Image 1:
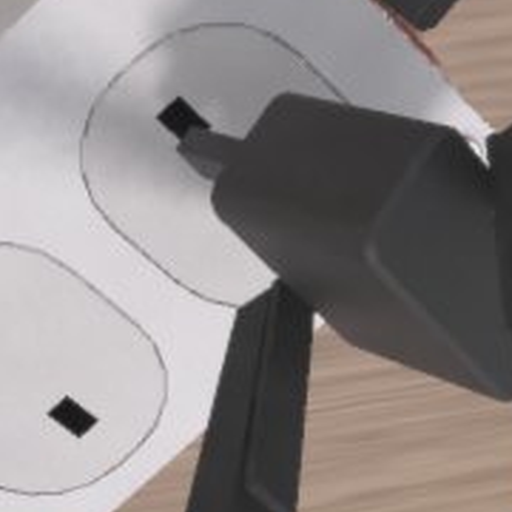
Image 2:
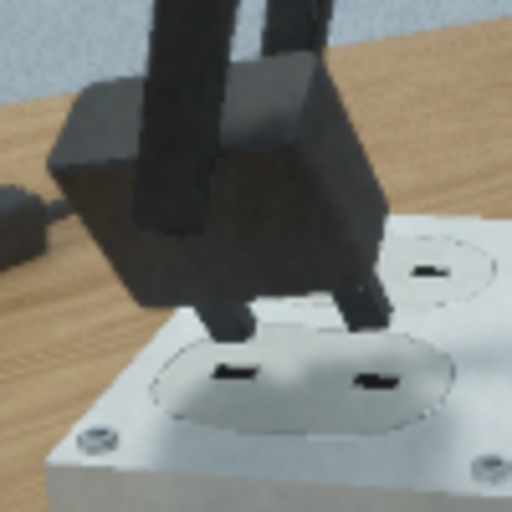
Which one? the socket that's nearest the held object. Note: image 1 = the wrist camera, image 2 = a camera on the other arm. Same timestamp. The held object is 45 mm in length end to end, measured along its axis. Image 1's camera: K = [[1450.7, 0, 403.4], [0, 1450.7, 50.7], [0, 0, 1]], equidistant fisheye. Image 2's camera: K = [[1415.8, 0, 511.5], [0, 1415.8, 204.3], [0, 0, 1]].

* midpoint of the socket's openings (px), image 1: (237, 171)
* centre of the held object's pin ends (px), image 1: (242, 199)
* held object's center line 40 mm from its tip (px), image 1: (453, 263)
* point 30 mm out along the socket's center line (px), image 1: (280, 269)
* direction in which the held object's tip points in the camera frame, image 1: [-0.69, -0.12, 0.71]
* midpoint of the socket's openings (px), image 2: (305, 376)
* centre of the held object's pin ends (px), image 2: (304, 328)
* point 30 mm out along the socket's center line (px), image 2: (297, 190)
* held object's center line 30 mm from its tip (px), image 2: (227, 190)
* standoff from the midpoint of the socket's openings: 7.6 mm
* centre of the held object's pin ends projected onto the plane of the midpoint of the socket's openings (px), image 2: (306, 374)
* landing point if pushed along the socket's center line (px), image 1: (232, 176)
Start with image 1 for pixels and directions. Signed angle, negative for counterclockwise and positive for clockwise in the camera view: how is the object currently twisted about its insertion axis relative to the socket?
2°
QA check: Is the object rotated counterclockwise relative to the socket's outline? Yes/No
No
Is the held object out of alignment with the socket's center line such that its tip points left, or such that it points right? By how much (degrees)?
left, 29 degrees
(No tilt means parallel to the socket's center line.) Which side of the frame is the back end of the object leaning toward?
Right
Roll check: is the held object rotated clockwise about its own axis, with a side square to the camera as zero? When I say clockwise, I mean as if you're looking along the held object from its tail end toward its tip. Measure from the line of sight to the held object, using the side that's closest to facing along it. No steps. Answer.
yes
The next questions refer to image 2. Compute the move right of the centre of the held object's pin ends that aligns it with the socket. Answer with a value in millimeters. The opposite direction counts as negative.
-0.2
